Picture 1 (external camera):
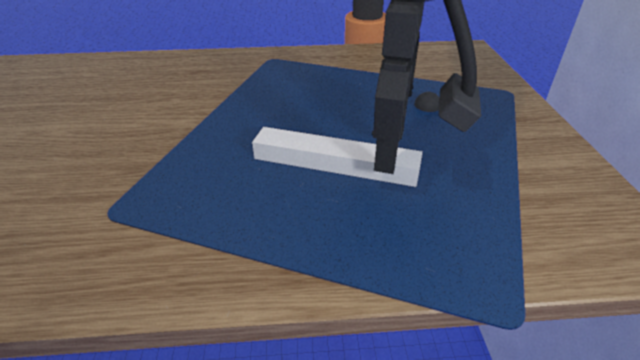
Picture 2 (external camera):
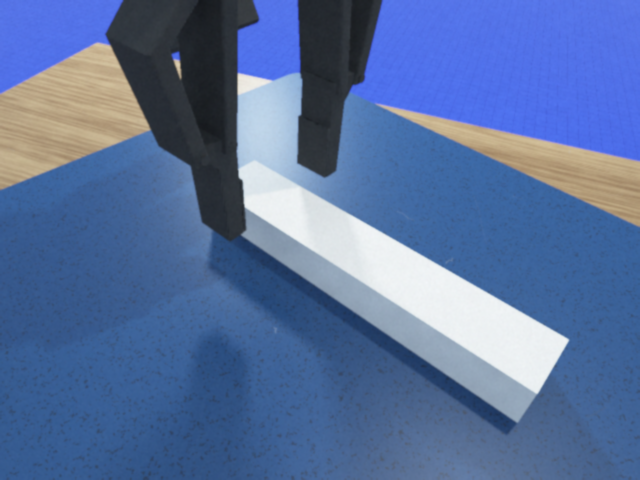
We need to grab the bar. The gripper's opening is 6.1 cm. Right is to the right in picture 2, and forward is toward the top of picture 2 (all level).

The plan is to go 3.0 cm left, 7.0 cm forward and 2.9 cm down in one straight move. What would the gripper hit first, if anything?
The bar
